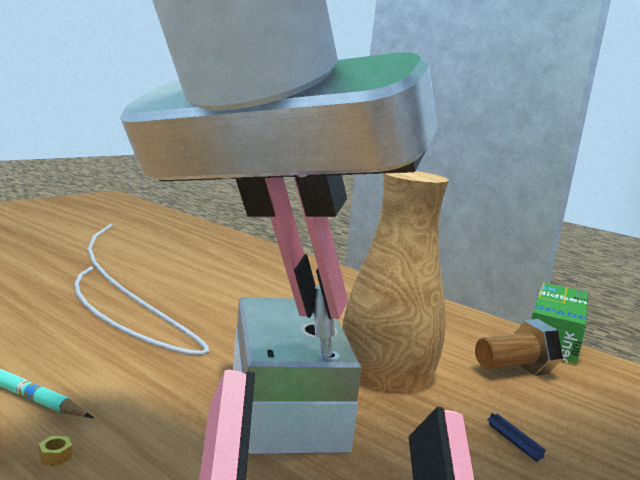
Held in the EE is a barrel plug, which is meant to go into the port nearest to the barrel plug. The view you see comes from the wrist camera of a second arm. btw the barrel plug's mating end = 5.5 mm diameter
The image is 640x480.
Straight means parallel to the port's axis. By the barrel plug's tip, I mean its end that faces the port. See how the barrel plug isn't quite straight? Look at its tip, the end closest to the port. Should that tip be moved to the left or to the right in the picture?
Left

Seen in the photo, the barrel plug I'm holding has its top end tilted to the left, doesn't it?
Yes

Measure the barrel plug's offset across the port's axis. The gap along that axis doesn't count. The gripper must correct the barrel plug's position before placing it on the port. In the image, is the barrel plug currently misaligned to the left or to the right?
To the left

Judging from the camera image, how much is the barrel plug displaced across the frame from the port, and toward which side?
0.9 mm toward the left

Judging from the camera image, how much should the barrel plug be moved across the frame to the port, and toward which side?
0.9 mm toward the right

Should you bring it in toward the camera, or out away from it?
Out away from it
